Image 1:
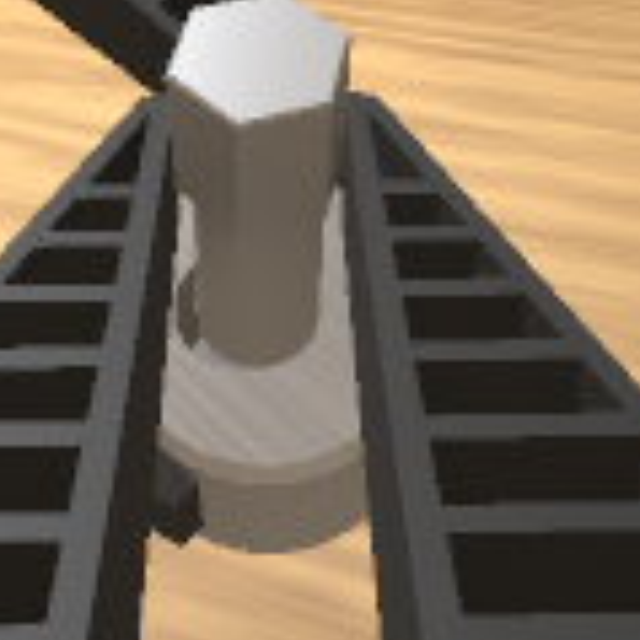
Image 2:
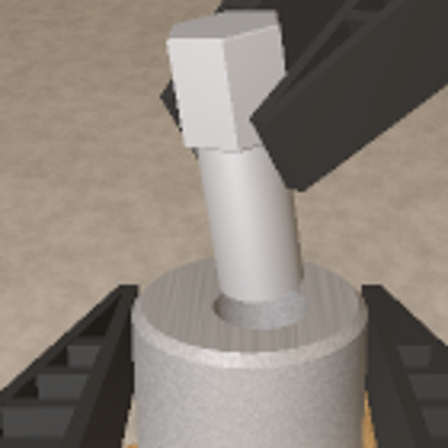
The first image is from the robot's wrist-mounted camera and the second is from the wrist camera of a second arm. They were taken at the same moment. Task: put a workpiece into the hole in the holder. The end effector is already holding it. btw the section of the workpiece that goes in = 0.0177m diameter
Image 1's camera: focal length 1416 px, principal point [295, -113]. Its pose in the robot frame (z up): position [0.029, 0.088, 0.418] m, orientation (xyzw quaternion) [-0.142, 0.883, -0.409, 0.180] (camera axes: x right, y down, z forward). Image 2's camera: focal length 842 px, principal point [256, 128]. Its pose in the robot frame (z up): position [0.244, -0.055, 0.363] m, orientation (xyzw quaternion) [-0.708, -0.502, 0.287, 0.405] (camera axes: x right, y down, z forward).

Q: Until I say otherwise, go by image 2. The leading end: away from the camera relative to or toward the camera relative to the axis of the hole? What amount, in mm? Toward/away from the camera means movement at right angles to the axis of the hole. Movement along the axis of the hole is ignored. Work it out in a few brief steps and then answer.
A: Image 2: leading end at [261, 278], hole at [260, 305]
Image 1: leading end at [258, 313], hole at [239, 306]
Let g be the gap along the axis, d the offset away from image 2's camera, and s the offset to the right in image 2
s ≈ 0.2 mm
In image 2 it looks 5.5 mm out along the axis: 0.89 g + 0.45 d = 5.5
In image 1 it looks -1.2 mm out along the axis: 0.42 g - 0.67 d - 0.61 s = -1.2
Solving: g = 4.1 mm, d = 4.2 mm
Answer: 4.2 mm away

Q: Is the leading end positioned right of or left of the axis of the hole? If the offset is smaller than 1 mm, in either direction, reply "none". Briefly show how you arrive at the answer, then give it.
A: Leading end at [261, 278], hole at [260, 305]
Gap along the axis ≈ 4.0 mm
Pushed straight in, it lands at [261, 296]
Its miss has a component of 0.8 px right
Scale that way ≈ 4.84 px/mm
Offset = 0.8 / 4.84 = 0.2 mm
Answer: none

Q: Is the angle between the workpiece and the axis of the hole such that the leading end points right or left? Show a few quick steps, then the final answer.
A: Leading end at [261, 278]
50 mm back along its center line: [227, 46]
If it were straight, that would be at [262, 39]
The difference has a component of 34.6 px left
At about 5.26 px/mm, that's 34.6 / 5.26 = 6.6 mm
Its back end leans asin(6.6 / 50) = 8° that way, so its leading end points right
Answer: right

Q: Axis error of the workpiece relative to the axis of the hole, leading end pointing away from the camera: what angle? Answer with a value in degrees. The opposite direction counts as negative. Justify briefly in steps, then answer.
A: If it were straight, the workpiece would be seen about 65° from end-on
It's seen about 60° from end-on
Its back end leans 65 - 60 = 5° toward the camera, so its leading end points away from the camera
Answer: 5
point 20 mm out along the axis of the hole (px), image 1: [234, 242]
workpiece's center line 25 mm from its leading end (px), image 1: [259, 205]
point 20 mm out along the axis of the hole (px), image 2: [261, 213]
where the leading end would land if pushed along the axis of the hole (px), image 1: [259, 325]
